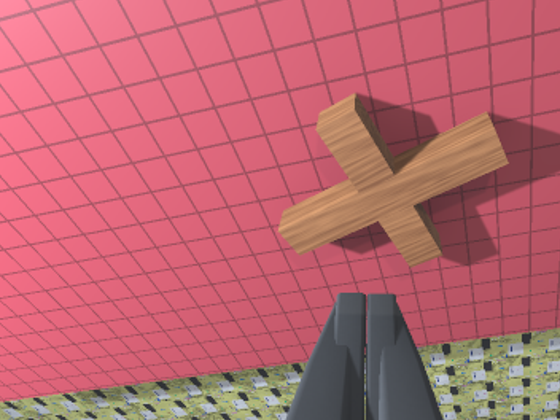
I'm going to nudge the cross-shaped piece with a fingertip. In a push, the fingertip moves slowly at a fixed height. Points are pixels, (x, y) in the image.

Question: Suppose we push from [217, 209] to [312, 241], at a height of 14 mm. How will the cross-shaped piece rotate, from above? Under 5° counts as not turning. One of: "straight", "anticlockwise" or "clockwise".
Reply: anticlockwise
